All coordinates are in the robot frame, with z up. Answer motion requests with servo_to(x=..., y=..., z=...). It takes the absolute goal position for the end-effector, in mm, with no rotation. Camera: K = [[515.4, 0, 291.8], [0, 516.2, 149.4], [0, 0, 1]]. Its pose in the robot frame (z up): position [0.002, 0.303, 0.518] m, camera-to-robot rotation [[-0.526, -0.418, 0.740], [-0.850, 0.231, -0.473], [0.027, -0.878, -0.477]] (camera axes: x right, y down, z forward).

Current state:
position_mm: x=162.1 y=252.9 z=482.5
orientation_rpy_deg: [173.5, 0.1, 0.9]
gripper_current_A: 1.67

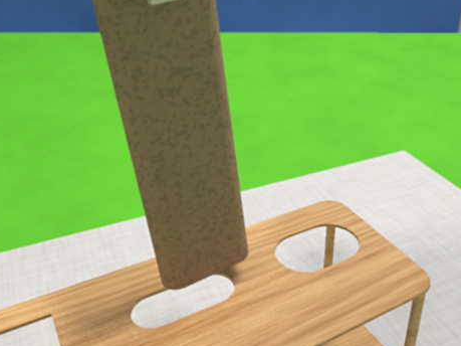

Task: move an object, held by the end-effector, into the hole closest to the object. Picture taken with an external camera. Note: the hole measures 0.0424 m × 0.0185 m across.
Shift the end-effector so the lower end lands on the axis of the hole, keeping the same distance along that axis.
servo_to(x=157.0, y=265.0, z=482.5)
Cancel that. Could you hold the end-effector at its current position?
servo_to(x=162.1, y=252.9, z=482.5)
